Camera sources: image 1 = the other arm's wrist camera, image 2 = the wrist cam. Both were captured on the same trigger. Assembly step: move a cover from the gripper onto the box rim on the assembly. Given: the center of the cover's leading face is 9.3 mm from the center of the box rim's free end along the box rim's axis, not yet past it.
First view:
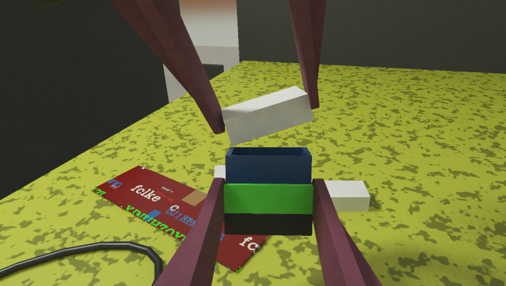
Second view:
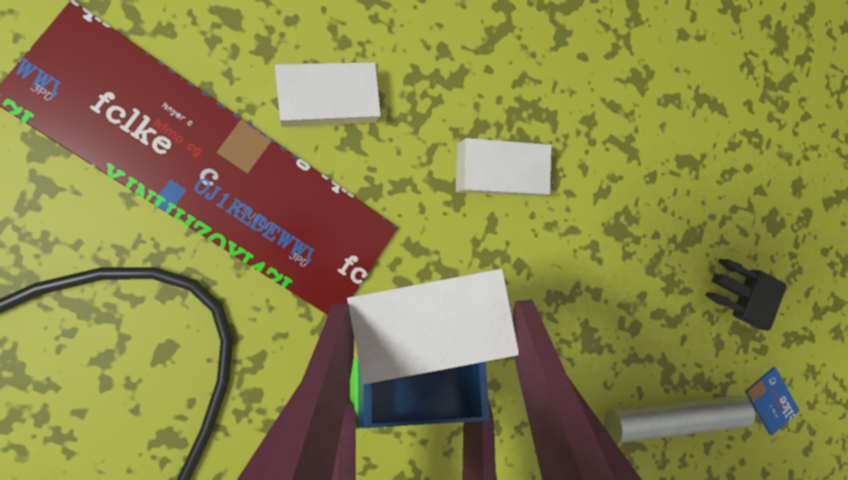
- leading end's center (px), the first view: (268, 126)
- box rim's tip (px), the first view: (268, 151)
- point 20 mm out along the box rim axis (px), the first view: (268, 110)
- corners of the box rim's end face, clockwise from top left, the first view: (230, 146), (306, 147), (312, 156), (225, 155)
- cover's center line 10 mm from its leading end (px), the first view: (264, 109)
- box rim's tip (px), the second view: (427, 390)
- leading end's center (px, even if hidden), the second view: (432, 322)
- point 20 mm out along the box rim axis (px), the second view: (445, 389)
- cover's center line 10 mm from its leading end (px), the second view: (432, 325)
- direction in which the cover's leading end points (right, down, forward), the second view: [0.01, 0.08, 1.00]
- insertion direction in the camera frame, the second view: [-0.25, 0.27, 0.93]
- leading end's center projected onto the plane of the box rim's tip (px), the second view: (425, 326)
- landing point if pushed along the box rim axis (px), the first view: (268, 143)
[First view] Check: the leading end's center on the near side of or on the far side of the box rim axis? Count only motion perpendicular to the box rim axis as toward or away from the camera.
far side
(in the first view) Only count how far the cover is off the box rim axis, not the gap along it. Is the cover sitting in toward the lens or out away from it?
out
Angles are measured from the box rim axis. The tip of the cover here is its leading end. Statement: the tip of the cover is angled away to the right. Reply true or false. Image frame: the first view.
true
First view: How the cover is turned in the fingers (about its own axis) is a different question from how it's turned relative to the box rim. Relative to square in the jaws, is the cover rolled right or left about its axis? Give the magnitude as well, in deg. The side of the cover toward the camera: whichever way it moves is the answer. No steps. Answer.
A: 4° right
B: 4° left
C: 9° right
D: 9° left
C
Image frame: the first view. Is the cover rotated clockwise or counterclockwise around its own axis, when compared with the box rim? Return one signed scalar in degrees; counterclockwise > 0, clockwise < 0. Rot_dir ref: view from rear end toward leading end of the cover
9
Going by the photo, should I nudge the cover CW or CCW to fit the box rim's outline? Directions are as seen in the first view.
Nudge it 9° CW.
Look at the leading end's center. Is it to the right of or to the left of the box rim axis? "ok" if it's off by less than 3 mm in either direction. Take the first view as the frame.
ok
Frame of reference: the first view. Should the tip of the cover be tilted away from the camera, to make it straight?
No
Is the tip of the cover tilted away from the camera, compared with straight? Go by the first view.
Yes
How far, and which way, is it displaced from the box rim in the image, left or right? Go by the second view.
1 mm left
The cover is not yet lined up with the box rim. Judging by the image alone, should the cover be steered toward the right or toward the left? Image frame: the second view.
Toward the right
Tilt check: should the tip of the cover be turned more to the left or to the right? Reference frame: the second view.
left
